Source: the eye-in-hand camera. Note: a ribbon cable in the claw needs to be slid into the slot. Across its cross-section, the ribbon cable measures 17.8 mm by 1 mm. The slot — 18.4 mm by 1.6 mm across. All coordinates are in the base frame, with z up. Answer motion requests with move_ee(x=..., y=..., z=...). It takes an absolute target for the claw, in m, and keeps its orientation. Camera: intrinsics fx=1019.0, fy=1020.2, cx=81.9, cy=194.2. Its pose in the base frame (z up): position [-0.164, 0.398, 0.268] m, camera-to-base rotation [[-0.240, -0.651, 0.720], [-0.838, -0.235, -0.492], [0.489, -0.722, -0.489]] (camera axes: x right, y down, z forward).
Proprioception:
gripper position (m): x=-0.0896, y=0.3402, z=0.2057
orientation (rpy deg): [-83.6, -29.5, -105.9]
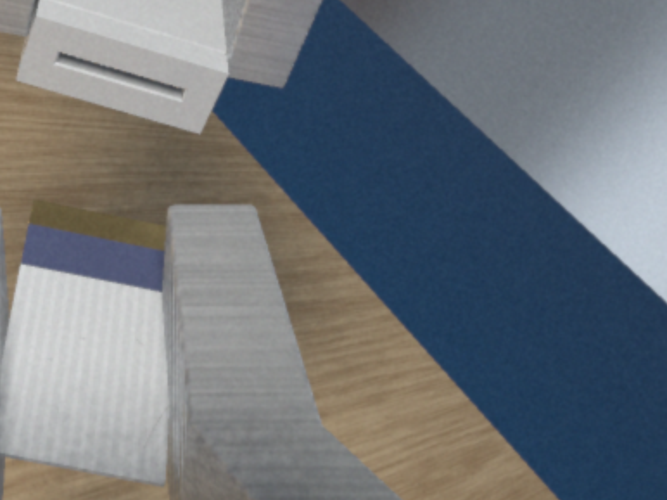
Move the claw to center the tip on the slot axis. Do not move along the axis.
move_ee(x=-0.0897, y=0.3405, z=0.2076)
